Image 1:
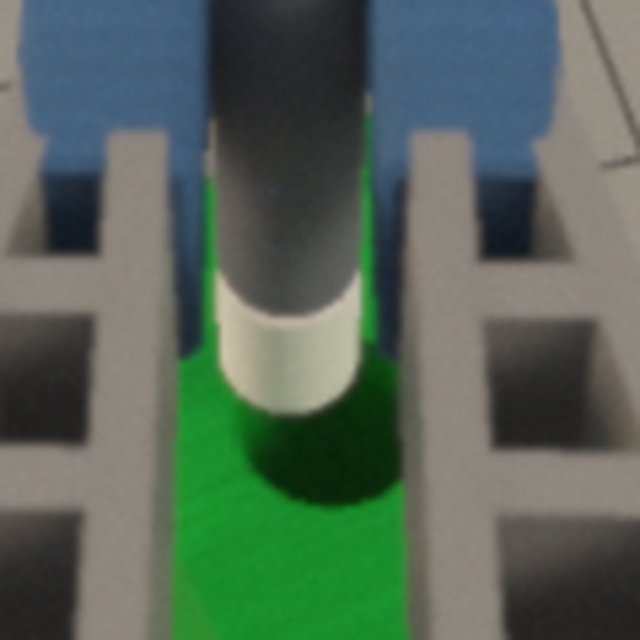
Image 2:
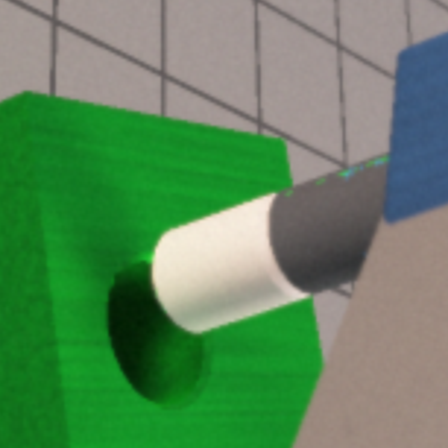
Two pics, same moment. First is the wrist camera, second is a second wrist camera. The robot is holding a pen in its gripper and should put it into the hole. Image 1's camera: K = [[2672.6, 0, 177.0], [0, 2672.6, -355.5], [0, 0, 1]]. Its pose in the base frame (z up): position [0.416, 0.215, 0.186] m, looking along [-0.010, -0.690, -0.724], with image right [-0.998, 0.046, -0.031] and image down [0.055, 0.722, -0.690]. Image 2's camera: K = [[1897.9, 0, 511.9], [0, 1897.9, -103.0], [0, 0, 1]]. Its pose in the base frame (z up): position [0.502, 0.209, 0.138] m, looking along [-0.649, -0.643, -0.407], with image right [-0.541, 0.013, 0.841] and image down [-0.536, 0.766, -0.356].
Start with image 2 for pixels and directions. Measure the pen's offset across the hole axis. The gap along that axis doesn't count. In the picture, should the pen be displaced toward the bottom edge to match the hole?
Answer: Yes
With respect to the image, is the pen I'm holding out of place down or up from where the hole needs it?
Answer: up
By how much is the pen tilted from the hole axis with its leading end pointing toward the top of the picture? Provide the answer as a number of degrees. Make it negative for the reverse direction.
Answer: 0
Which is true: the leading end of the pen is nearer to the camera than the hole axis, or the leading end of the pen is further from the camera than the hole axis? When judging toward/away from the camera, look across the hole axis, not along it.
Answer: nearer
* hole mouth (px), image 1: (331, 413)
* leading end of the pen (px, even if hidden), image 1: (288, 358)
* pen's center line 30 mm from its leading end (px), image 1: (288, 48)
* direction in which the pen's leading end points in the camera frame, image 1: [0.03, 0.68, 0.73]
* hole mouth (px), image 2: (161, 330)
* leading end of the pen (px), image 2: (178, 283)
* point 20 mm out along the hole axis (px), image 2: (383, 254)
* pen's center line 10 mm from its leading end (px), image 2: (287, 245)
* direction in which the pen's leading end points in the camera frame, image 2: [-0.84, 0.35, 0.41]
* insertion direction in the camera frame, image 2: [-0.84, 0.36, 0.41]
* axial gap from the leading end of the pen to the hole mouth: 0.33 cm
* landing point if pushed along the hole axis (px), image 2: (143, 296)
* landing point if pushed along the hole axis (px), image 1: (288, 386)
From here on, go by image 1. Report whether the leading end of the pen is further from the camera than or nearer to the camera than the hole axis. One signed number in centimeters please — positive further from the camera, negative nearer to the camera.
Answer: +0.16
